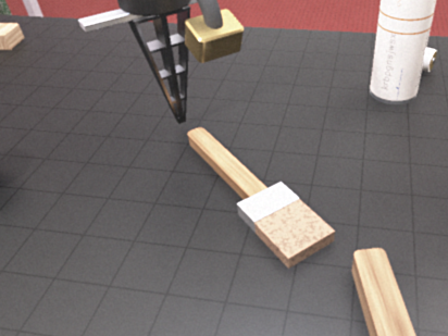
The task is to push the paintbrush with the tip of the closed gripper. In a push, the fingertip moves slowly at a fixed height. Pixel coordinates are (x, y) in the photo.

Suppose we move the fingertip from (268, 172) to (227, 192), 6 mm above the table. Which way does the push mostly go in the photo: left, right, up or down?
left

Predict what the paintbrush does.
It slides, and turns counterclockwise by about 20° (seen from above).
